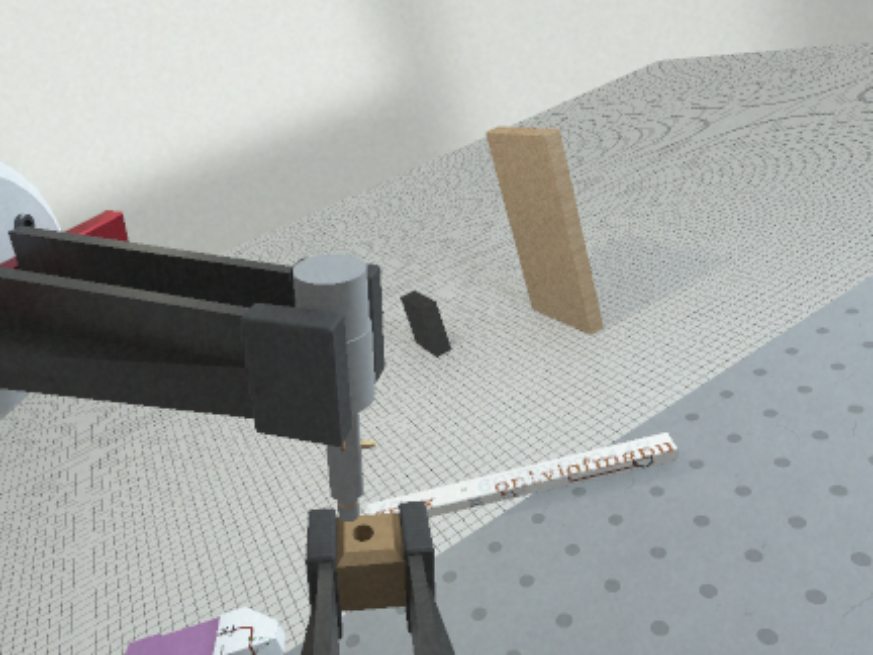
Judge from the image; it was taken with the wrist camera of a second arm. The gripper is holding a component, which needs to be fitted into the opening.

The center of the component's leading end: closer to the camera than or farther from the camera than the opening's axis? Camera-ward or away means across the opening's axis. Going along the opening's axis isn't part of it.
Closer

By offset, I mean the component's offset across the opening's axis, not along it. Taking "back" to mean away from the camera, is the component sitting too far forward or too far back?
too far forward
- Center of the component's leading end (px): (349, 514)
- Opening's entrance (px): (362, 533)
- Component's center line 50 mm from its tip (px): (332, 301)
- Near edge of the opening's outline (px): (363, 541)

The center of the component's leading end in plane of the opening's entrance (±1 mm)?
No
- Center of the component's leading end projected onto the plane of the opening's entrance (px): (352, 552)
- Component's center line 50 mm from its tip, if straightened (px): (332, 301)
